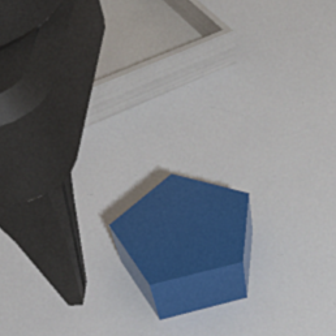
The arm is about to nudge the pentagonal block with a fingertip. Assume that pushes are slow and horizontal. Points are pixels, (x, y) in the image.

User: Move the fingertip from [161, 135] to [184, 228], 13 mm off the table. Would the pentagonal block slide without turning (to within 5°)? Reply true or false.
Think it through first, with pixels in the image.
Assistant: In the image, it goes mostly down.
The center of mass is at [188, 244].
The push's line passes through the center of mass.
Pushing down, through the center of mass, slides it with almost no turn.
Answer: true
